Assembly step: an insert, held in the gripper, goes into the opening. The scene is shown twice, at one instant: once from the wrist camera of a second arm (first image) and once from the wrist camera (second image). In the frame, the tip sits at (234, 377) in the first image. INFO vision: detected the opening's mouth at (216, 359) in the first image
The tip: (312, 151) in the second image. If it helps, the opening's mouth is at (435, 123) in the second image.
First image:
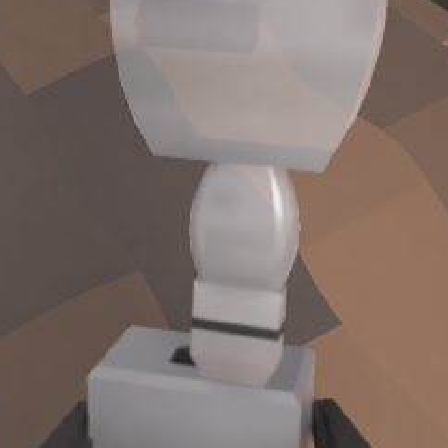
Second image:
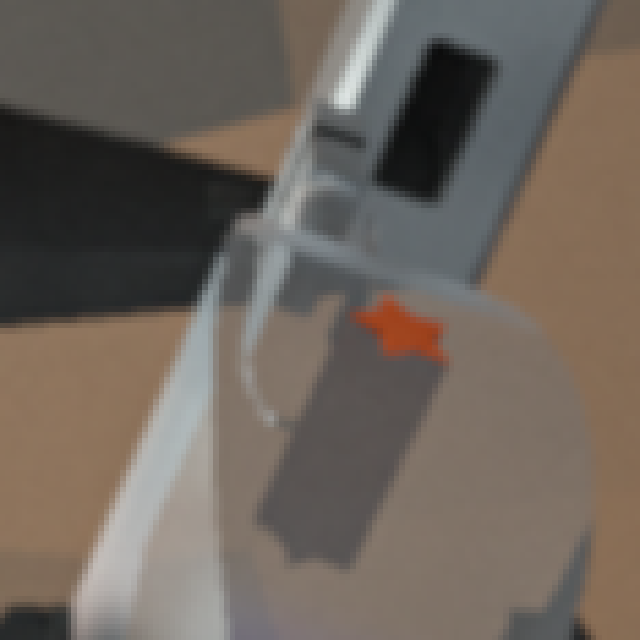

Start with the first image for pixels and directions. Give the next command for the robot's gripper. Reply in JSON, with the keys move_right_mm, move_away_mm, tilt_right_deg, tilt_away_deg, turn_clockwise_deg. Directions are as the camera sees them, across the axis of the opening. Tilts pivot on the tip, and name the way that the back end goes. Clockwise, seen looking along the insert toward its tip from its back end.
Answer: {"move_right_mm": -2.8, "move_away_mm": 9.7, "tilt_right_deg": -2, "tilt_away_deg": -1, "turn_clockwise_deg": -1}

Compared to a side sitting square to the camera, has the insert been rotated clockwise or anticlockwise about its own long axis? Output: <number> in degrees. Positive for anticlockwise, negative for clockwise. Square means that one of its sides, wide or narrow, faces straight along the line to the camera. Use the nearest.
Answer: -11.7
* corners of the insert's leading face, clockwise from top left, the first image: (208, 367), (267, 377), (262, 387), (202, 377)
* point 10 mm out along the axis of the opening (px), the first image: (217, 300)
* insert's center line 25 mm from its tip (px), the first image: (244, 211)
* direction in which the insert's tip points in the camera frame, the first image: [-0.05, 0.97, 0.23]
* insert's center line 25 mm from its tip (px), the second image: (309, 317)
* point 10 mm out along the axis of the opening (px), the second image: (439, 177)
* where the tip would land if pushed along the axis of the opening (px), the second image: (313, 139)
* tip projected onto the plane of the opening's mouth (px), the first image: (234, 391)

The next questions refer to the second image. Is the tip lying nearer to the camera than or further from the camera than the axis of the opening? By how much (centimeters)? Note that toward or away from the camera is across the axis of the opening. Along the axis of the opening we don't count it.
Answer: 0.13 cm further
